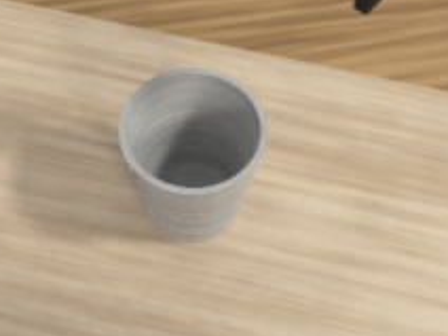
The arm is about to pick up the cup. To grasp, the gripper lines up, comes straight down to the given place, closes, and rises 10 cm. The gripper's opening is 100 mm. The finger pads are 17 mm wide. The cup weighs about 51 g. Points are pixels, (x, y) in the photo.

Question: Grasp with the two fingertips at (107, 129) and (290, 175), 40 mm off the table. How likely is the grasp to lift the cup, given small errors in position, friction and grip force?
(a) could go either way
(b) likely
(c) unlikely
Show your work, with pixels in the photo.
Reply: Way in: clear.
The fingers overlap it by 34 mm from their tips.
Width at the pads: 69 mm
Once gripped, the pads press on it head-on.
Weight: about 51 g
Center of mass: (193, 168), 8 mm horizontally from the middle of where it's gripped
The pads can hold that.
Answer: b
